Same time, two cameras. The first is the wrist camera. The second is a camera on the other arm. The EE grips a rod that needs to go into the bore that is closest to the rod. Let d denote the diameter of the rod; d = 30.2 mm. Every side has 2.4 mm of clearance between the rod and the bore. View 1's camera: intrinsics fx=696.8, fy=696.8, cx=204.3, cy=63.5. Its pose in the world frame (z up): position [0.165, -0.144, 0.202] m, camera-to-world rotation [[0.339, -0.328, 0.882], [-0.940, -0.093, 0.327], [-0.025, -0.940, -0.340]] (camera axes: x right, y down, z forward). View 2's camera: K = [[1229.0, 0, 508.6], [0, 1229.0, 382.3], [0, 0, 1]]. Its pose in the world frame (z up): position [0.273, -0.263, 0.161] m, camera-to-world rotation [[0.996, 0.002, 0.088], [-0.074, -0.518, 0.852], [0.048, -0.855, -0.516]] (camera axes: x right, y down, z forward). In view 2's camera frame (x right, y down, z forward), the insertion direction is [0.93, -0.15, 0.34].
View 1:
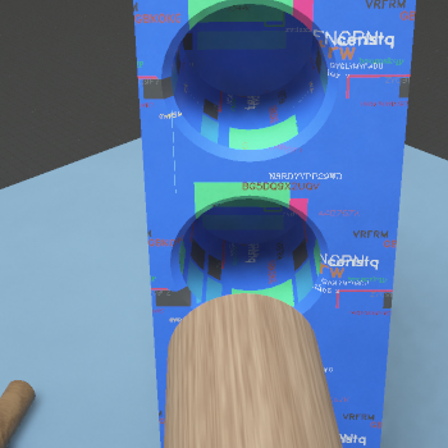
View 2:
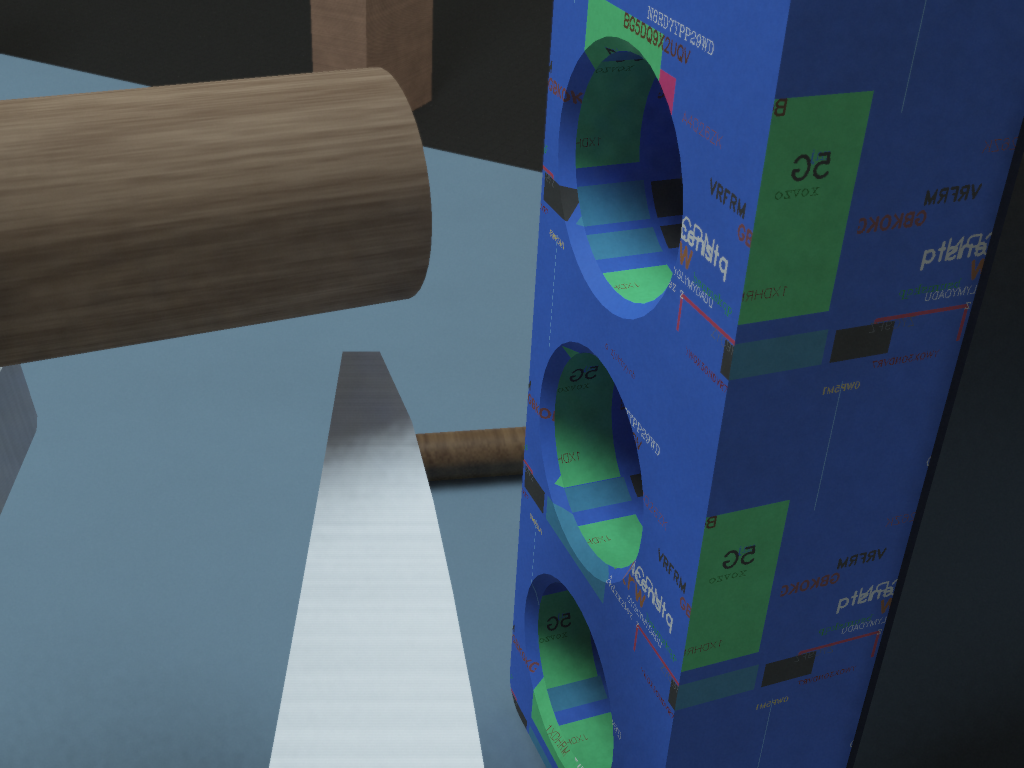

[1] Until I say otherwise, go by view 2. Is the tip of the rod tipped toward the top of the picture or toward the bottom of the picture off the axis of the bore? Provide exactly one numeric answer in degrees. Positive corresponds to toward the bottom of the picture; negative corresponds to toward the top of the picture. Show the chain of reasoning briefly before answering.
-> Tip at (388, 185)
30 mm back along its center line: (156, 215)
If it were straight, that would be at (154, 208)
The difference has a component of 6.4 px toward the bottom of the picture
At about 8.28 px/mm, that's 6.4 / 8.28 = 0.8 mm
Its rear end leans asin(0.8 / 30) = 2° that way, so its tip points toward the top of the picture
Answer: -2

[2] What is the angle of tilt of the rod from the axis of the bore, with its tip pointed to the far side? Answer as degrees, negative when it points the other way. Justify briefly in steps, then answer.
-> If it were straight, the rod would be seen about 75° from end-on
It's seen about 71° from end-on
Its rear end leans 75 - 71 = 4° to the near side, so its tip points to the far side
Answer: 4
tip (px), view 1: (242, 355)
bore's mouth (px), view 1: (249, 265)
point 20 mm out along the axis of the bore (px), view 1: (251, 321)
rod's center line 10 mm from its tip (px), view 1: (246, 395)
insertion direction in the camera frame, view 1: [0.05, -0.34, 0.94]
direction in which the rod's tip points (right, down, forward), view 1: [-0.02, -0.34, 0.94]
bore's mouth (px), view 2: (614, 181)
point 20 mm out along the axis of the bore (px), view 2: (480, 195)
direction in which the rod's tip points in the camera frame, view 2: [0.90, -0.18, 0.39]
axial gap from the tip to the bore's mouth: 32.2 mm
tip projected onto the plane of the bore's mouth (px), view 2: (609, 162)
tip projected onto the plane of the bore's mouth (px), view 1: (242, 258)

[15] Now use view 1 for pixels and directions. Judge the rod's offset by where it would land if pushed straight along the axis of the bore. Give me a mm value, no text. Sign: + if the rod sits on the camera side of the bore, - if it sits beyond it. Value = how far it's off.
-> 2.0
